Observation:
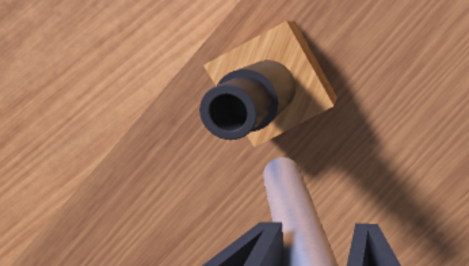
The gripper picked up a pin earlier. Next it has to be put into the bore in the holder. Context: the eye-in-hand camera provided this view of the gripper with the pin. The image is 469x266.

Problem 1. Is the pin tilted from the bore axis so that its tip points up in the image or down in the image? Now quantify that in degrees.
4° up
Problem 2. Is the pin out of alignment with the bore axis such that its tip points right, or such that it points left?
left
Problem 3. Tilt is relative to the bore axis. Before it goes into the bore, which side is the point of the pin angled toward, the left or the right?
It's angled toward the left.
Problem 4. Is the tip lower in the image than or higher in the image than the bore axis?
lower
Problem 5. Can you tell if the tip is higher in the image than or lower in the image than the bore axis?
lower
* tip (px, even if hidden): (282, 174)
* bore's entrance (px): (228, 112)
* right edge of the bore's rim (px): (246, 112)
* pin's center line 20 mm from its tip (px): (291, 205)
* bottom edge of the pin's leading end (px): (283, 188)
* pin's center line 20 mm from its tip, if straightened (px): (266, 200)
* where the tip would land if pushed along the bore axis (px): (294, 153)
